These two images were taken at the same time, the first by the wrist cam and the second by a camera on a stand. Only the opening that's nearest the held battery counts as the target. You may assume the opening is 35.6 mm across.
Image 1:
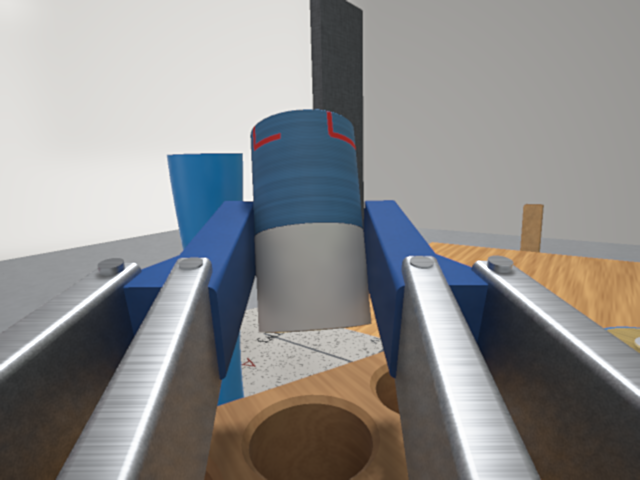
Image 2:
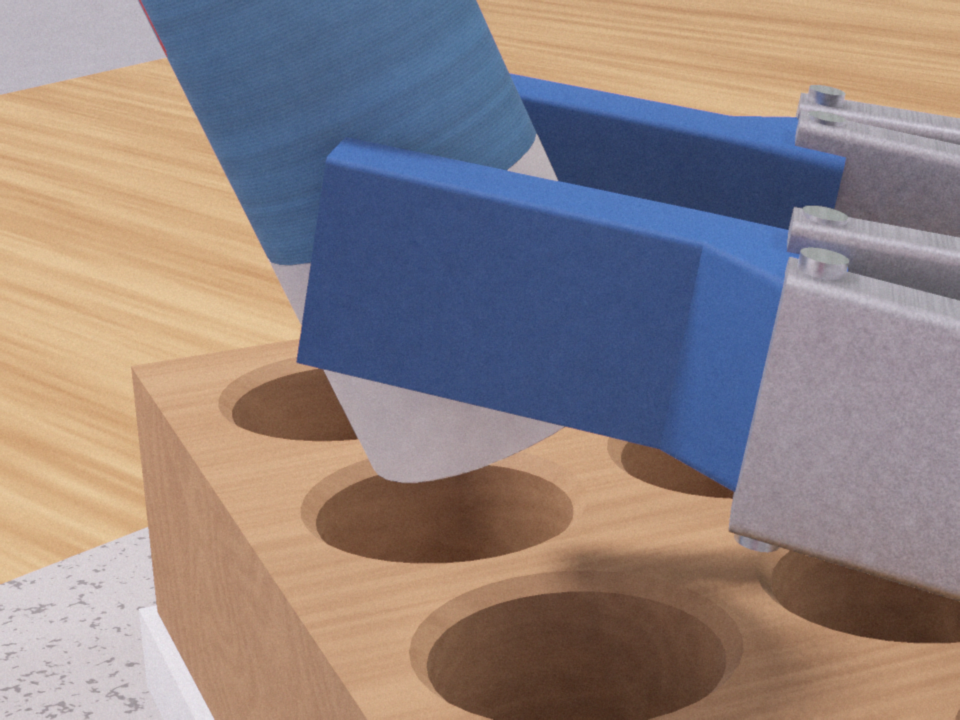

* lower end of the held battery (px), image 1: (315,328)
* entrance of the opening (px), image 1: (310,434)
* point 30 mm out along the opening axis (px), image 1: (307,337)
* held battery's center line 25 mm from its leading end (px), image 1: (309,244)
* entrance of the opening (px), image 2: (575,643)
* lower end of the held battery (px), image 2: (503,407)
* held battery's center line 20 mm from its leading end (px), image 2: (430,255)
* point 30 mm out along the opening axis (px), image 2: (568,408)
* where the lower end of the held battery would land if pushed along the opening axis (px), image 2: (512,632)
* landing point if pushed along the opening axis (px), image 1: (318,416)
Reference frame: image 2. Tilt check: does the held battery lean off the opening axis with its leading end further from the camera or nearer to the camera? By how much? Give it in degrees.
1° nearer
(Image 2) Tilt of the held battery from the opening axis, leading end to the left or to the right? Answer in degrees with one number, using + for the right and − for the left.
22
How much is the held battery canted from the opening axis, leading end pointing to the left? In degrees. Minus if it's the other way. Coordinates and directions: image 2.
-22
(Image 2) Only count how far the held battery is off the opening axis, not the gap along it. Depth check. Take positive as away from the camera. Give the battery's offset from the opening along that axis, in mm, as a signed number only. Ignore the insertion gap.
+3.3
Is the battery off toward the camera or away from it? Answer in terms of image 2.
away
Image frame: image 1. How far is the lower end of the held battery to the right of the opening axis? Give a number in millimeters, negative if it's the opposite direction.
2.4
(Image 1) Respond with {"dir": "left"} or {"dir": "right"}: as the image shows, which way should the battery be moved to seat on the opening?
{"dir": "left"}
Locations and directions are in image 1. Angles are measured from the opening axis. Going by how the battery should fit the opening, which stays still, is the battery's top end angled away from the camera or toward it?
The top end is angled 22 degrees away from the camera.
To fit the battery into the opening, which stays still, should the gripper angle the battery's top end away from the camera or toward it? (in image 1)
Angle the top end 22 degrees toward the camera.
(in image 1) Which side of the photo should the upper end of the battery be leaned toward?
The right.
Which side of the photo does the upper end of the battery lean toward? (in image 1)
The left.
